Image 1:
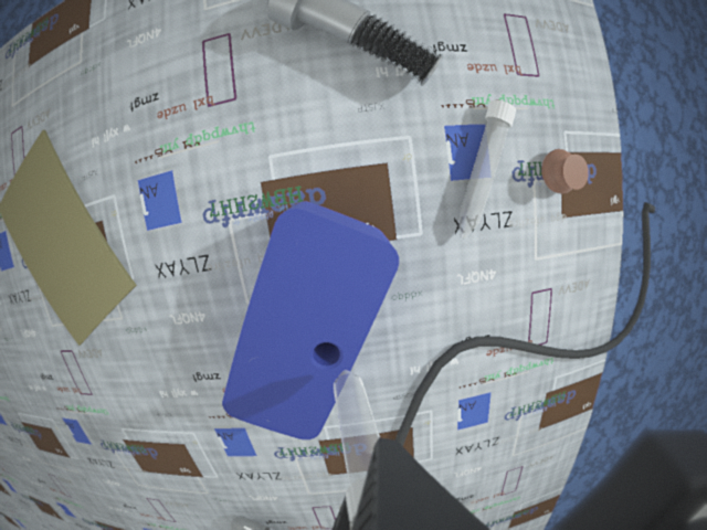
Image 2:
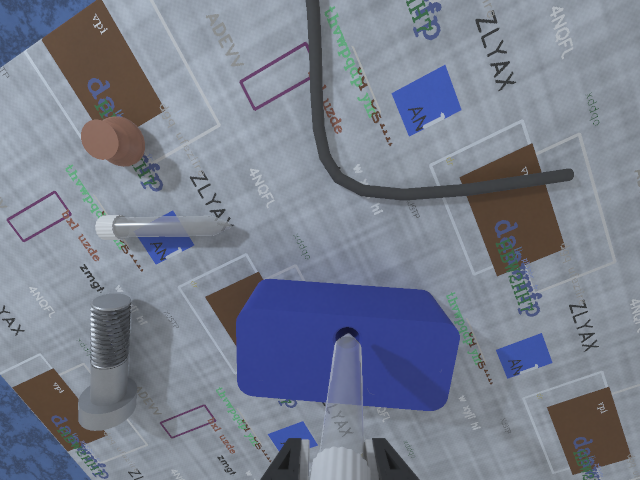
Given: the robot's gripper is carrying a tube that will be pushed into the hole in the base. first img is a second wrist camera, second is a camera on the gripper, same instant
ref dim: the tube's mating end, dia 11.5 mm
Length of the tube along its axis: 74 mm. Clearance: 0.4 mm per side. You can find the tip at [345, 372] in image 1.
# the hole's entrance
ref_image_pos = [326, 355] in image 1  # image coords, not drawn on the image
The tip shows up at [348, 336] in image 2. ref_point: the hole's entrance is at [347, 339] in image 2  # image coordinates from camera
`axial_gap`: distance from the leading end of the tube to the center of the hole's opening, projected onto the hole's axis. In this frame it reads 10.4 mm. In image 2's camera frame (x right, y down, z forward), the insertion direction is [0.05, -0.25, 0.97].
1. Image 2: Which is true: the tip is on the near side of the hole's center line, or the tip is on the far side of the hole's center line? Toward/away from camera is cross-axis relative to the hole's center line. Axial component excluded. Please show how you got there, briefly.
Image 2: tip at [348, 336], hole at [347, 339]
Image 1: tip at [345, 372], hole at [326, 355]
Let g be the gap along the axis, d the offset away from image 2's camera, and s the offset to the right in image 2
s ≈ 0.6 mm
In image 2 it looks -1.3 mm out along the axis: 0.55 g + 0.83 d = -1.3
In image 1 it looks 8.2 mm across the axis (right is positive): -0.99 d - 0.16 s = 8.2
Solving: g = 10.3 mm, d = -8.4 mm
So: Near side

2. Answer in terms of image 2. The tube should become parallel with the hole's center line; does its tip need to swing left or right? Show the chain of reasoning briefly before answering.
Tip at [348, 336]
50 mm back along its center line: [343, 424]
If it were straight, that would be at [356, 434]
The difference has a component of 12.4 px left
At about 3.45 px/mm, that's 12.4 / 3.45 = 3.6 mm
Its tail end leans asin(3.6 / 50) = 4° that way, so its tip points right
So: Left

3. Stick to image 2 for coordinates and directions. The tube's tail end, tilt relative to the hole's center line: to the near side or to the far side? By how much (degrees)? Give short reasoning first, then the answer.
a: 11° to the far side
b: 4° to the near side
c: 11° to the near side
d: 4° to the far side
If it were straight, the tube would be seen about 33° from end-on
It's seen about 29° from end-on
Its tail end leans 33 - 29 = 4° to the near side, so its tip points to the far side
So: b

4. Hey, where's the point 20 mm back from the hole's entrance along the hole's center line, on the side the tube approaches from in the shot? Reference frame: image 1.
[325, 381]

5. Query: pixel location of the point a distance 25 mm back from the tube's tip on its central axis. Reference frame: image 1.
[353, 407]

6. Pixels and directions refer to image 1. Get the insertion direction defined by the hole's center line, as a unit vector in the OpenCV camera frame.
[-0.05, -0.26, 0.96]

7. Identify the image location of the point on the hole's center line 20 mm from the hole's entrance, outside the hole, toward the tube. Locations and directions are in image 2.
[349, 366]

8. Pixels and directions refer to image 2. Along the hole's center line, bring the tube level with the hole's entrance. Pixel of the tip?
[347, 324]

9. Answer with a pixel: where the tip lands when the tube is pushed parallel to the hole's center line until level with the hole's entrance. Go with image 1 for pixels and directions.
[344, 360]
